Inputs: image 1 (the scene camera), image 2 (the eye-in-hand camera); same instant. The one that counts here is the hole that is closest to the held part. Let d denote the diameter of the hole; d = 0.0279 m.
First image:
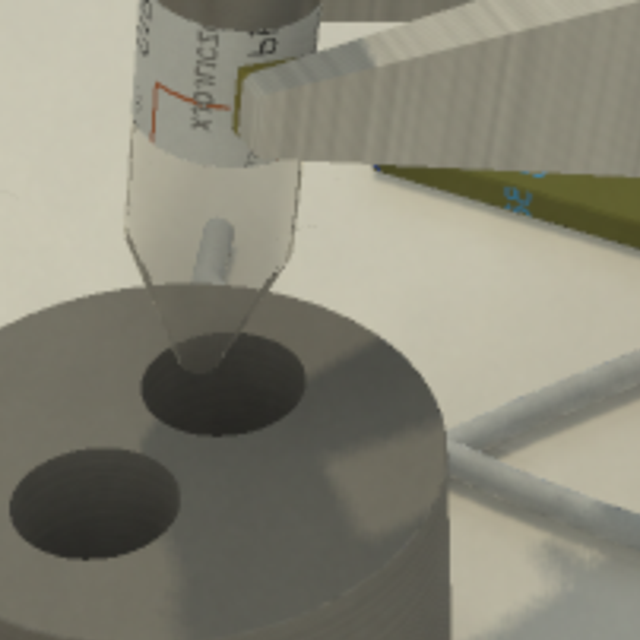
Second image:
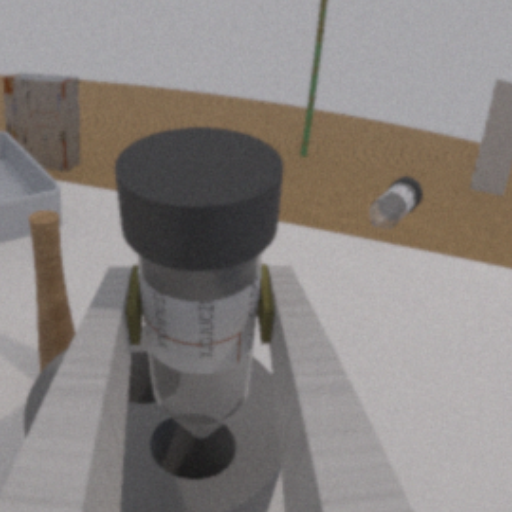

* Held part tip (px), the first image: [198, 360]
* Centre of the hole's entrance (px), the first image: [223, 383]
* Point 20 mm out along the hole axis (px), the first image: [214, 283]
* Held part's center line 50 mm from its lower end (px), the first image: [221, 97]
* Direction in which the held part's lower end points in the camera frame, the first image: [-0.13, 0.62, 0.78]
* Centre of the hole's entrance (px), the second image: [193, 444]
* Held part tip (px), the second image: [201, 429]
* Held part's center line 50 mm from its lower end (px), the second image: [200, 322]
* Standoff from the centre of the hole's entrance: 4 mm
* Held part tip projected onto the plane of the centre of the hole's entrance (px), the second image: [200, 437]
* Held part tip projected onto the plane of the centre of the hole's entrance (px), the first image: [200, 381]

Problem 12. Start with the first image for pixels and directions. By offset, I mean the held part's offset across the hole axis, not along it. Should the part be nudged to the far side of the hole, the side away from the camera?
No

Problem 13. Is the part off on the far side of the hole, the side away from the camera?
Yes

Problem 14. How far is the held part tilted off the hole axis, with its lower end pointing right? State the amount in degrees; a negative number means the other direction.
-9

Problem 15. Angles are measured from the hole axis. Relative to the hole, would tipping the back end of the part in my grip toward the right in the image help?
No

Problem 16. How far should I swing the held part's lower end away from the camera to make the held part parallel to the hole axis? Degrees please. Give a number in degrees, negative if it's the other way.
-1

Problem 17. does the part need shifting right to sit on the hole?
yes

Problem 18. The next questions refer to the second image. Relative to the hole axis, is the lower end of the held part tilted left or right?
Right

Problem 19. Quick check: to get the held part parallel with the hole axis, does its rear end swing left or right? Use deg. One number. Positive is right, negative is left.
+3
